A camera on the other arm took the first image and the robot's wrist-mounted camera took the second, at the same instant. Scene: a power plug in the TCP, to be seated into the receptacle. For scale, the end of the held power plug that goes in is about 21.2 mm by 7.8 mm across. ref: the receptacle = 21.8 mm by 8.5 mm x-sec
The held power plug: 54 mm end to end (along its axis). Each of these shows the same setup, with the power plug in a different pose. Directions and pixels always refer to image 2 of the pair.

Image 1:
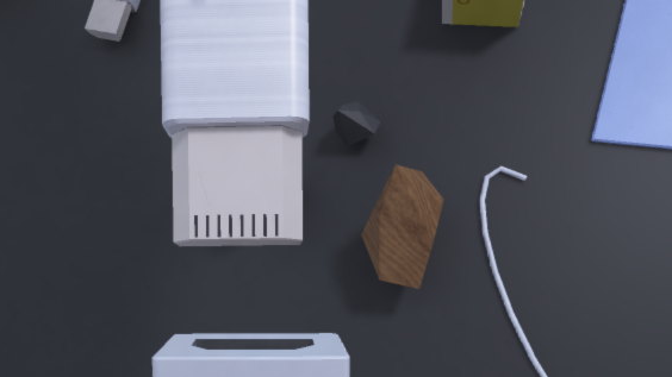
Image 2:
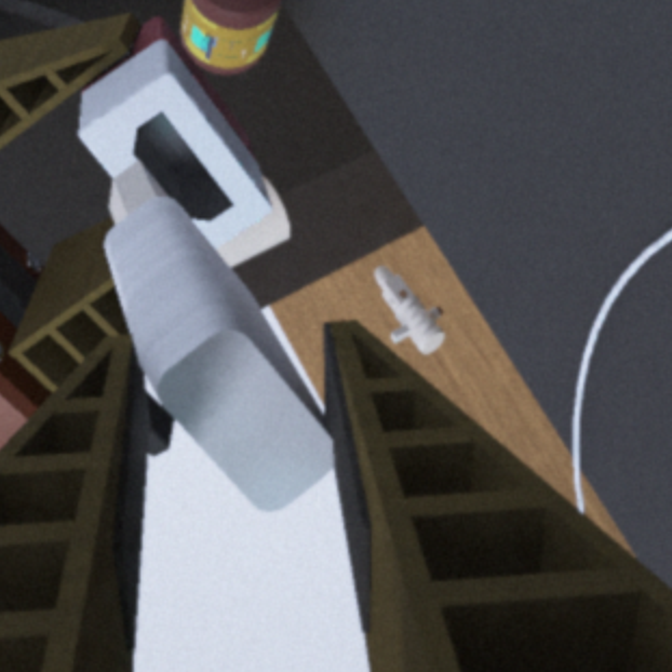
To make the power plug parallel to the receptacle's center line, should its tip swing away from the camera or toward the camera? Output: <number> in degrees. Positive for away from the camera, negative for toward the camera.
-4
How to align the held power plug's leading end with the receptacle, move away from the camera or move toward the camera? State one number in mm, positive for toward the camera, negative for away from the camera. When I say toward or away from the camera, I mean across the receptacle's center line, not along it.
0.1
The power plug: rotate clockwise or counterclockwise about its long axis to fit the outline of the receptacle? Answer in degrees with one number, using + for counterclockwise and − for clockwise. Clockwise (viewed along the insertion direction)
0
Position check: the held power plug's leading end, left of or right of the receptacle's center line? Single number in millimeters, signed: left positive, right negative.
4.3
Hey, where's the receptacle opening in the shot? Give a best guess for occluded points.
x=179, y=172
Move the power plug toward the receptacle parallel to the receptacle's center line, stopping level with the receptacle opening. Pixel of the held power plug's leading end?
x=154, y=177
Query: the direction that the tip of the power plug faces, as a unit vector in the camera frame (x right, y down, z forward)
[-0.26, -0.25, 0.93]

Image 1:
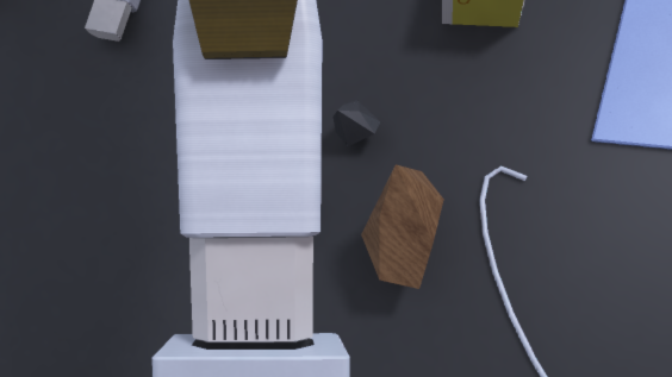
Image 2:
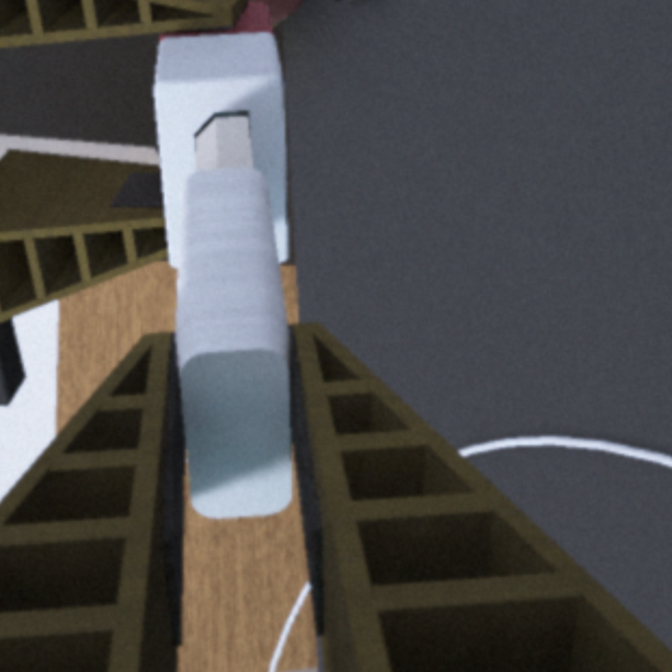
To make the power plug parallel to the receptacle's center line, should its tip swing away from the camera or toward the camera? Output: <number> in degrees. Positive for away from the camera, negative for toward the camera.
0
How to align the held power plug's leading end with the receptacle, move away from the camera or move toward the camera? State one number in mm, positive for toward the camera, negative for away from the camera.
0.0
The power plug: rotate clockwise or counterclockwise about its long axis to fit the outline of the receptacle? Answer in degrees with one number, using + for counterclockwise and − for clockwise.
0
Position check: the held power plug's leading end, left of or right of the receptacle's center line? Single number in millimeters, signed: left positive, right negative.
0.0
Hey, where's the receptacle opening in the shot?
x=224, y=177
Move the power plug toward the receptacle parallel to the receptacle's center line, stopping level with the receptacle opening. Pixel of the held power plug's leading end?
x=224, y=177
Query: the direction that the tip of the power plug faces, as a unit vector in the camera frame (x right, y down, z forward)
[-0.05, -0.41, 0.91]

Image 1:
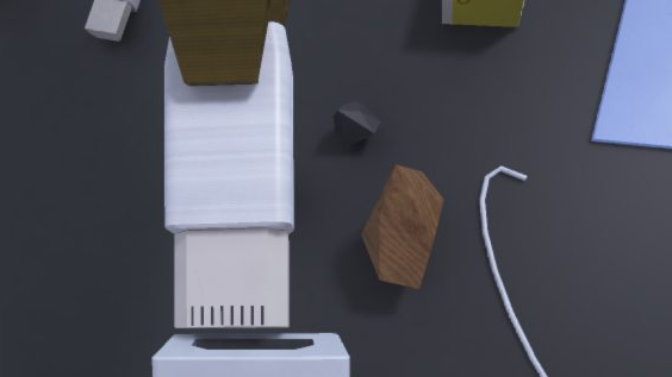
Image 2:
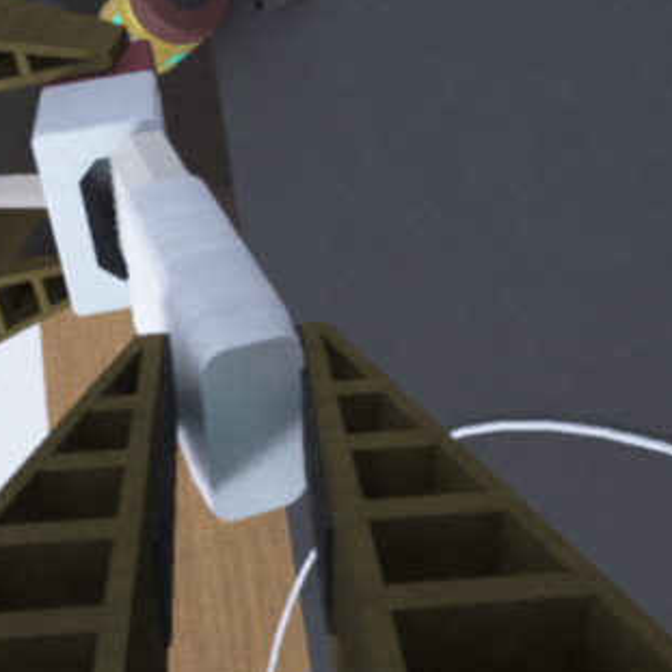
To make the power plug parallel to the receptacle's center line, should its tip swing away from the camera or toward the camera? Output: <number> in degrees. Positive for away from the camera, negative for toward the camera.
-2
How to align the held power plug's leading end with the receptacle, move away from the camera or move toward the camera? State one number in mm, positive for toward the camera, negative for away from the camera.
-4.9
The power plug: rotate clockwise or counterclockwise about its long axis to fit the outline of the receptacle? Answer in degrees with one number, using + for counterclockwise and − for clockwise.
5
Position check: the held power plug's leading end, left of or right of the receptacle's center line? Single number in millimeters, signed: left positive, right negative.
-3.9
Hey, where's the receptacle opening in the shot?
x=115, y=220
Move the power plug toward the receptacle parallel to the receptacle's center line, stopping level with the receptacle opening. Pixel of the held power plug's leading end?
x=140, y=191
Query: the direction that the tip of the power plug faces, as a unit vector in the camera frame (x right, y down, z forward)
[-0.32, -0.35, 0.88]

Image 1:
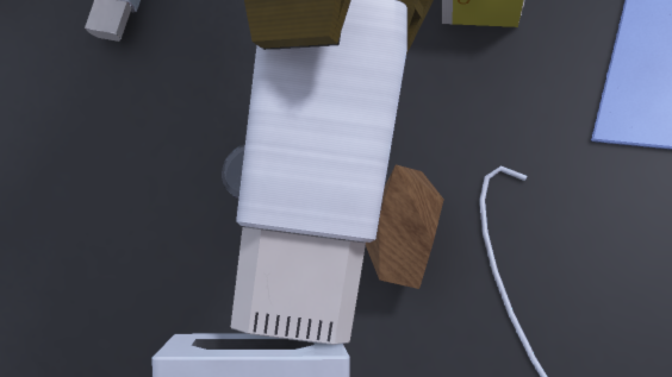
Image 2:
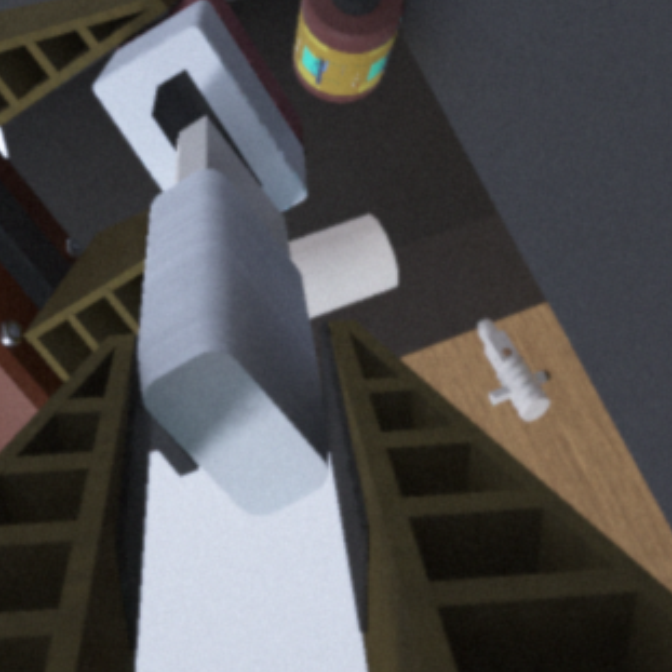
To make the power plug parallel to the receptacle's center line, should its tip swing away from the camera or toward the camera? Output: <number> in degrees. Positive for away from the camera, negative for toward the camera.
6
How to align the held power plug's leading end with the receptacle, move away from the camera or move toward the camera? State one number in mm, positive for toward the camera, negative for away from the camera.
4.8
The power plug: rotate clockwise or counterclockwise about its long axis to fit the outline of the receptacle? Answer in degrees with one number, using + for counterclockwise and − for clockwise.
-2
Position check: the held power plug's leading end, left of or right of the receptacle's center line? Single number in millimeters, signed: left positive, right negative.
-4.5
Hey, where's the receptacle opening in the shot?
x=201, y=142
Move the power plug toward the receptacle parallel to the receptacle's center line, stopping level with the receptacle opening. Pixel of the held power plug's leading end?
x=225, y=176
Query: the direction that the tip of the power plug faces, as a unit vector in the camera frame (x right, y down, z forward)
[-0.05, -0.41, 0.91]

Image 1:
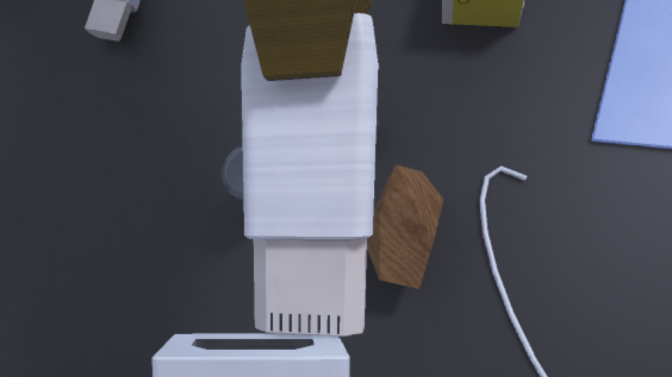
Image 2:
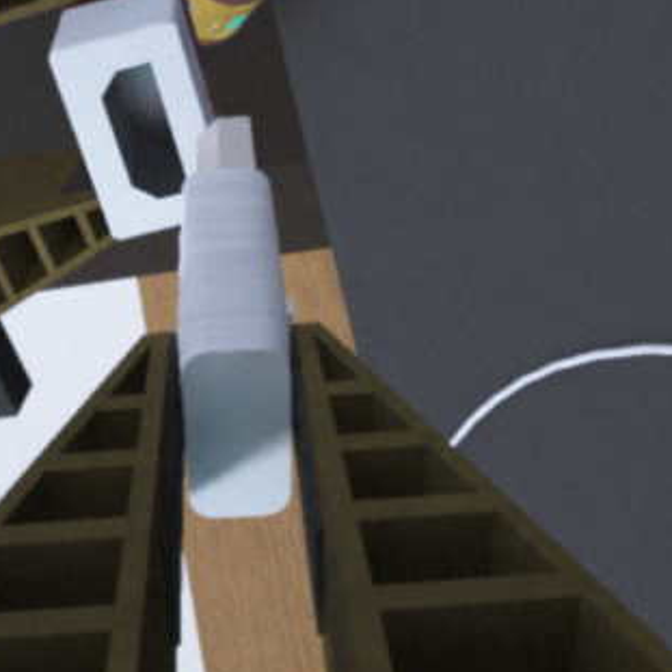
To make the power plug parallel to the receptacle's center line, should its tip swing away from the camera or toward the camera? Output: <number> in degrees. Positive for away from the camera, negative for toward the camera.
0
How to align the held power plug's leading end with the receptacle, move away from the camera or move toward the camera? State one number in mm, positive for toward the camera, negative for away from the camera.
7.8
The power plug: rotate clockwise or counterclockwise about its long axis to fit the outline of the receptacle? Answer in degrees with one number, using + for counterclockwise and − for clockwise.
13
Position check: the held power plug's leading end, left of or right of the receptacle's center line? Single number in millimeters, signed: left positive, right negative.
-11.8
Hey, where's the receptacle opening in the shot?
x=143, y=135
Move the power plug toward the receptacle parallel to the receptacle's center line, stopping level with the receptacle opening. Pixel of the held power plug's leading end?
x=224, y=179
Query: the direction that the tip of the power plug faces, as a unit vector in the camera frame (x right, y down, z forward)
[-0.05, -0.41, 0.91]
